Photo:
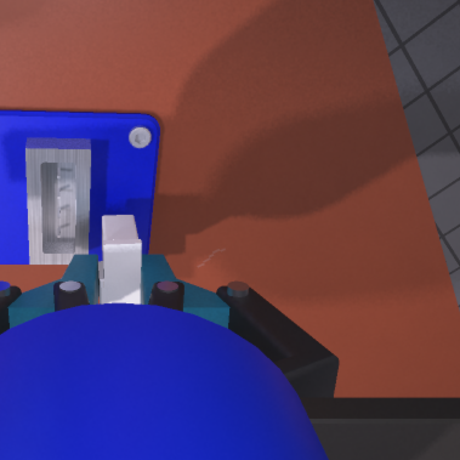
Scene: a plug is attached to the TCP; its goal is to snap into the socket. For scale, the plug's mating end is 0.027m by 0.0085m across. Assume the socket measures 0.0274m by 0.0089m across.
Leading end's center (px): (117, 257)
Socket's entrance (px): (58, 210)
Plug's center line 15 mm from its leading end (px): (122, 290)
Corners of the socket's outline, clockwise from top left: (40, 162), (76, 162), (75, 253), (42, 253)
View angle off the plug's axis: 34.1°
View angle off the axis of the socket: 28.9°
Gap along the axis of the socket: 3.2 mm
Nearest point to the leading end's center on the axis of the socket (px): (58, 216)
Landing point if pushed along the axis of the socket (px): (117, 251)
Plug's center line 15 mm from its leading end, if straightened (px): (122, 290)

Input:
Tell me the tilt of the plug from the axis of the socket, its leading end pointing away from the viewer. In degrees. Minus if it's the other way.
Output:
0.0

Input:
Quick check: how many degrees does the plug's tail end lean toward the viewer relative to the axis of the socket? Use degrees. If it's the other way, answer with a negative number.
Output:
0.0

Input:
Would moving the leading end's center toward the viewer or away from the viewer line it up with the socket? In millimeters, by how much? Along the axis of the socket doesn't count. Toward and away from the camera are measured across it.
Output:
Toward, 13.9 mm

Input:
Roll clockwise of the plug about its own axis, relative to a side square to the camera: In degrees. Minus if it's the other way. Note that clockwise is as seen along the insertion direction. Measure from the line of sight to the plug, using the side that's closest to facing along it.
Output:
6.3

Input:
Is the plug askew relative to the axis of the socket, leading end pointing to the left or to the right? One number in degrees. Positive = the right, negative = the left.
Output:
0.0

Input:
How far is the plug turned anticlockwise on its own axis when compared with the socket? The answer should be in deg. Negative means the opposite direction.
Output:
3.0

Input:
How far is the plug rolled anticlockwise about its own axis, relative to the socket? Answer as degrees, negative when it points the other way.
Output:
3.0
